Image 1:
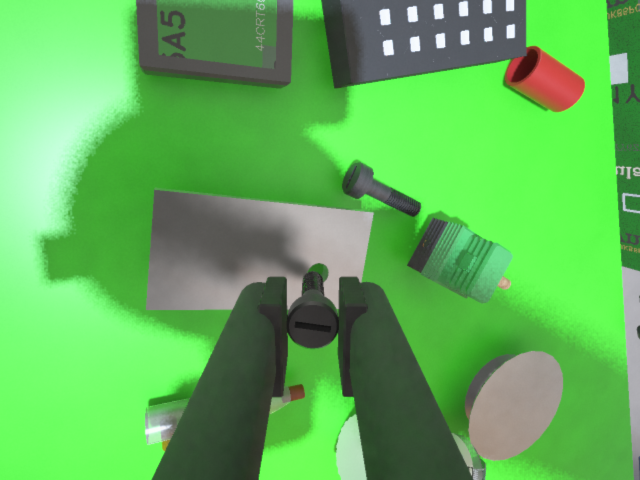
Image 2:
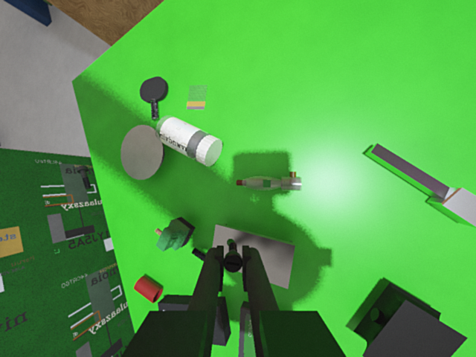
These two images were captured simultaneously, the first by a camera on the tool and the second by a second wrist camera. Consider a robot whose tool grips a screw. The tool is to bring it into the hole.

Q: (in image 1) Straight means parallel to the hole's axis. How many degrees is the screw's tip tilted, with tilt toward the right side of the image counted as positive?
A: 20°
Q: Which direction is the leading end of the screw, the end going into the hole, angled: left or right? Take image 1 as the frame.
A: right
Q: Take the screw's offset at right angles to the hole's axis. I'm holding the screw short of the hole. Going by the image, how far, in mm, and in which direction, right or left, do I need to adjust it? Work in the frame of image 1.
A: 4.4 mm, right
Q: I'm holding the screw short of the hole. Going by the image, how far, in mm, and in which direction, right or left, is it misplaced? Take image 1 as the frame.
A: 4.4 mm, left
